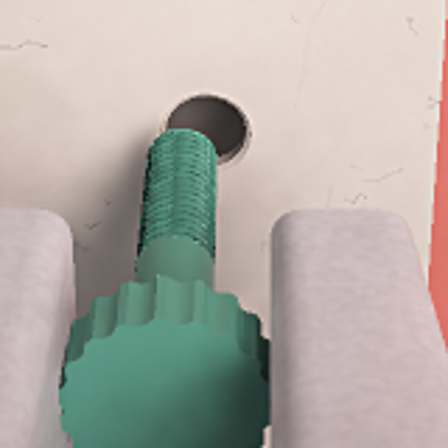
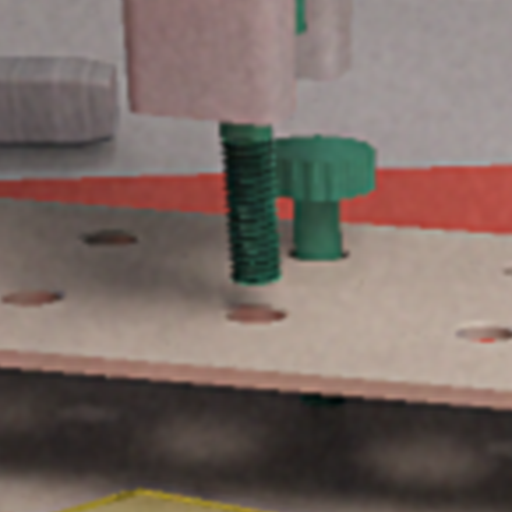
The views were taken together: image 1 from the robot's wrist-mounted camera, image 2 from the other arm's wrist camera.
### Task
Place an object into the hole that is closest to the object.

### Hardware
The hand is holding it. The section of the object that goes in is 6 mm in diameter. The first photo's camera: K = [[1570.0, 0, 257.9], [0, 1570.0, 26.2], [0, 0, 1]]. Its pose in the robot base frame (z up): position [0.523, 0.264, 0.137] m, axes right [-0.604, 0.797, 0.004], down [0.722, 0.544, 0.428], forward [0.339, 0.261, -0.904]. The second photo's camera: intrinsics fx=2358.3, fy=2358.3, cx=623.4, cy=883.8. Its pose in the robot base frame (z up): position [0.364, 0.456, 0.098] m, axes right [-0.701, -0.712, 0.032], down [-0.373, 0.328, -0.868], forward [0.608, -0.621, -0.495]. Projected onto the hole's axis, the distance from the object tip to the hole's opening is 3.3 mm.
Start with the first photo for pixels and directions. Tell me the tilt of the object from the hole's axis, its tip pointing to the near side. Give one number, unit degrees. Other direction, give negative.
1
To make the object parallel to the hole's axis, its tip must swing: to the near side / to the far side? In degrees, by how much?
1° to the far side
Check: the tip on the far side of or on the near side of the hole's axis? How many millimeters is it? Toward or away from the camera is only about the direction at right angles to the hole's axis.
0.4 mm to the far side
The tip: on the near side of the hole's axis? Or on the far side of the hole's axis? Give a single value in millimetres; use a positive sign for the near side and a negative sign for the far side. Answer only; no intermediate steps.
-0.4
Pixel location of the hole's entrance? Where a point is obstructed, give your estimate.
(205, 134)
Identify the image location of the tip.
(182, 157)
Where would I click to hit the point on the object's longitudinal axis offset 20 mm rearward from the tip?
(172, 303)
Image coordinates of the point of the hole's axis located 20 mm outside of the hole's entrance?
(198, 268)
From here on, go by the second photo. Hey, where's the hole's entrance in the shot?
(255, 313)
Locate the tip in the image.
(256, 279)
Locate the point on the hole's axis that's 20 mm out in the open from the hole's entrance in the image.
(247, 130)
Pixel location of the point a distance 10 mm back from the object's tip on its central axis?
(250, 189)
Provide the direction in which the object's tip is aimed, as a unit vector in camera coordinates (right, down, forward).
[-0.01, 0.87, 0.50]
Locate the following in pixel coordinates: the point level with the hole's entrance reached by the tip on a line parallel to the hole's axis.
(257, 308)
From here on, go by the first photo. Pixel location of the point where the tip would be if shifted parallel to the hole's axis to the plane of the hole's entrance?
(183, 137)
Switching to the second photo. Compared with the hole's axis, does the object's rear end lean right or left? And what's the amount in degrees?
1° left
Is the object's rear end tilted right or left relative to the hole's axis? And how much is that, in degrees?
1° left
